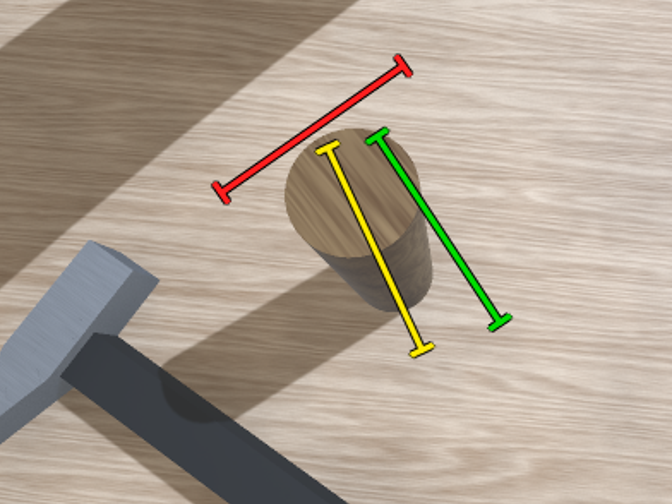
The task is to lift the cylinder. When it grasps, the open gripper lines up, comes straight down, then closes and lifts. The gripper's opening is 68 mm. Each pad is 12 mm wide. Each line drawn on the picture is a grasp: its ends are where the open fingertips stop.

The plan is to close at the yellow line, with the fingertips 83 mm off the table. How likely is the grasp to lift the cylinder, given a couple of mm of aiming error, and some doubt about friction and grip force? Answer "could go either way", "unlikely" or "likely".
likely
